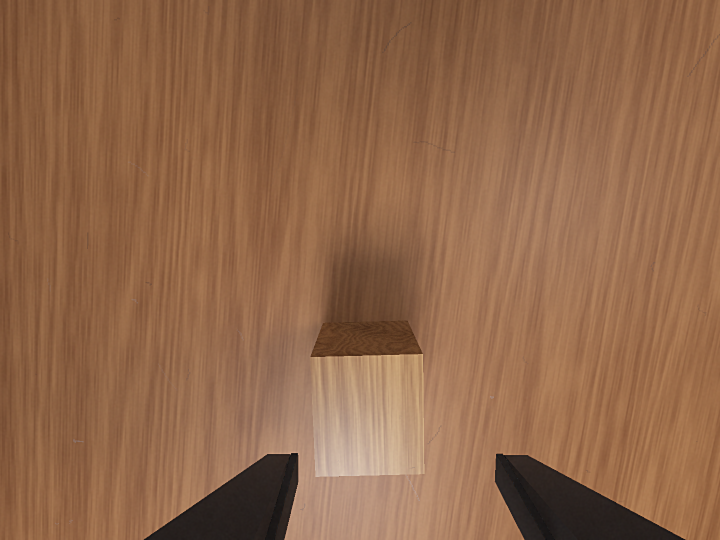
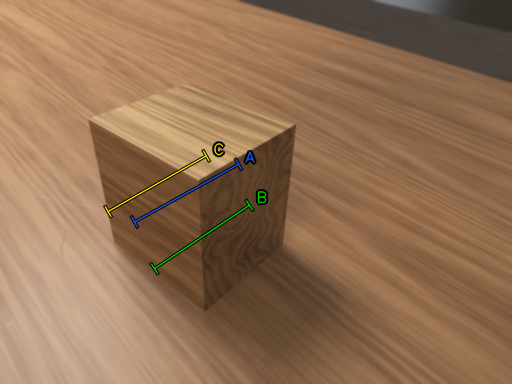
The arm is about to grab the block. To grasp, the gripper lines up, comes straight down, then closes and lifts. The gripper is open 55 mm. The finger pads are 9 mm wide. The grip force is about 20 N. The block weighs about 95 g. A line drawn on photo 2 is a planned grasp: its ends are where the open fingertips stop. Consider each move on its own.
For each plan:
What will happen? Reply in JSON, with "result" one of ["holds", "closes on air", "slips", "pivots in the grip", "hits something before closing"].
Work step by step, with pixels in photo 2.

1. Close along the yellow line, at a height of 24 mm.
Open fingertips: (108, 211) and (206, 155)
Way in: clear.
The fingers overlap it by 35 mm from their tips.
Width at the pads: 48 mm
Once gripped, the pads press on it head-on.
Weight: about 95 g
Center of mass: (196, 189), 21 mm horizontally from the middle of where it's gripped
The pads can hold that.
Answer: {"result": "holds"}

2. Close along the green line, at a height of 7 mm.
Open fingertips: (154, 268) and (249, 205)
Way in: clear.
The fingers overlap it by 52 mm from their tips.
Width at the pads: 47 mm
Once gripped, the pads press on it head-on.
Weight: about 95 g
Center of mass: (196, 189), 4 mm horizontally from the middle of where it's gripped
The pads can hold that.
Answer: {"result": "holds"}
